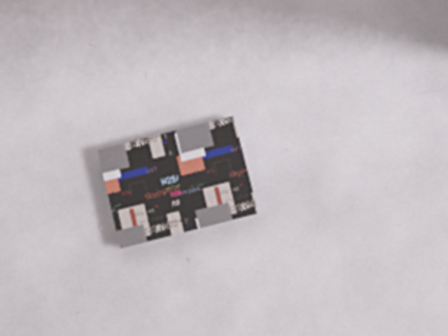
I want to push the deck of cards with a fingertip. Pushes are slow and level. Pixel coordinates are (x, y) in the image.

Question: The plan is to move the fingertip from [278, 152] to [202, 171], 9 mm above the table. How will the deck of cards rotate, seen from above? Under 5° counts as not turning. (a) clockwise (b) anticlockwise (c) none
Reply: c
